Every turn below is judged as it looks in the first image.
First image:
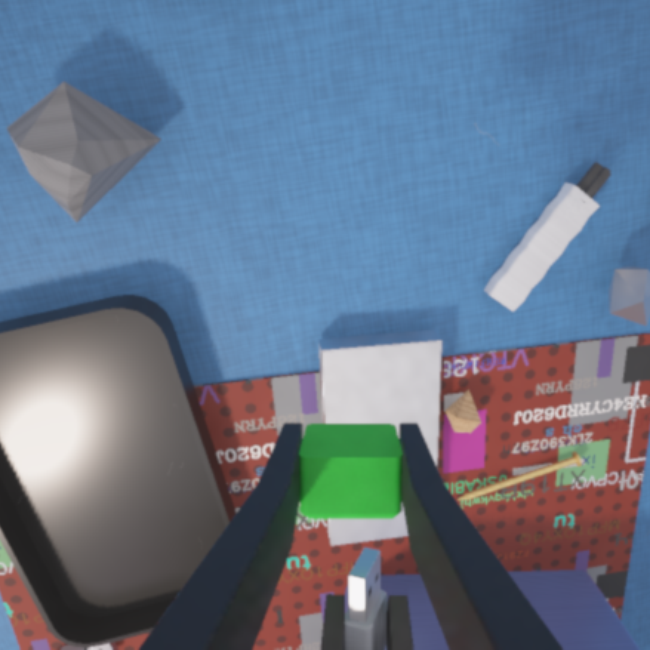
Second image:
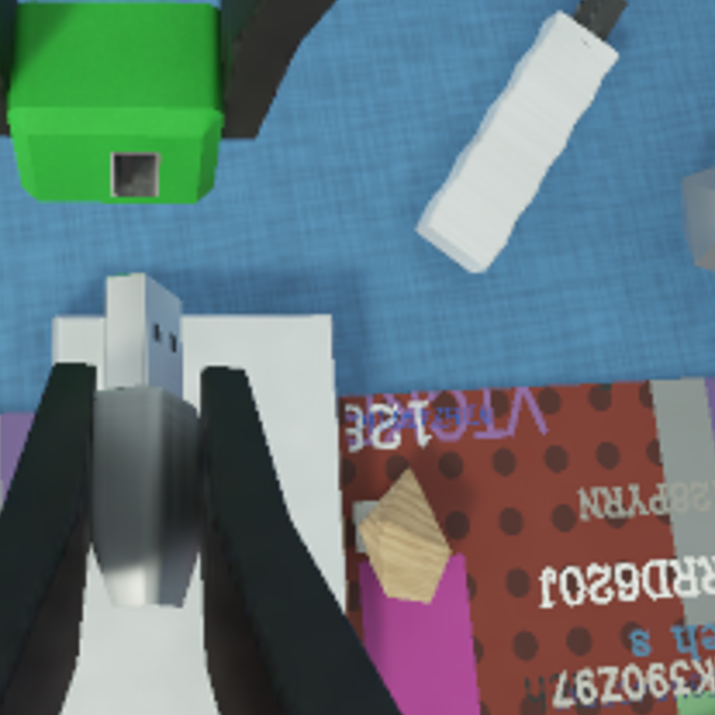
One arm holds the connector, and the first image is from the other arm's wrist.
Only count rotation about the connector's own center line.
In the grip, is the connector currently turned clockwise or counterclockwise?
Clockwise
